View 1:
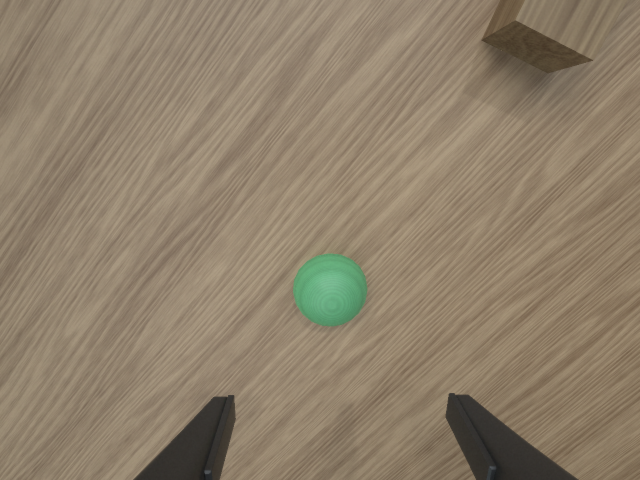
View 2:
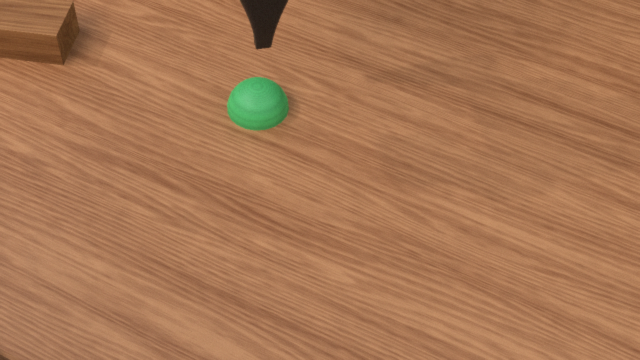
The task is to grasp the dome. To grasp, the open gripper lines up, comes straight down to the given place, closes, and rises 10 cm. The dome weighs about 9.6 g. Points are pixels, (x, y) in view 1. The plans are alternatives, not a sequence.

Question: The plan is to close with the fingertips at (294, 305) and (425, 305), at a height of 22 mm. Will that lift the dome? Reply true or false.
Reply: false

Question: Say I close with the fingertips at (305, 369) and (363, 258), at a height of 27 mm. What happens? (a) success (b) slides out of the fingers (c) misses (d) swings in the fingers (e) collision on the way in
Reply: c
